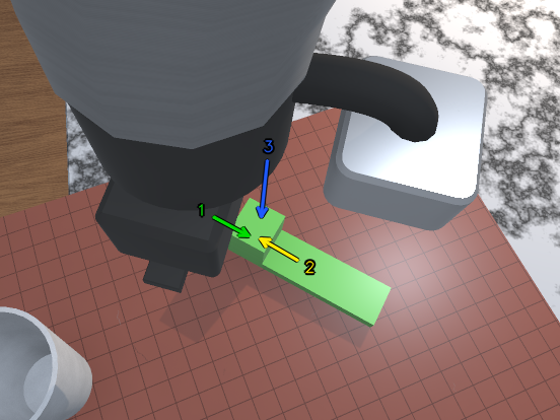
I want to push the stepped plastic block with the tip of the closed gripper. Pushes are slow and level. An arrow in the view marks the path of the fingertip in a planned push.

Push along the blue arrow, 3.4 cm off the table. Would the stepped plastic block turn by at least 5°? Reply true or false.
true
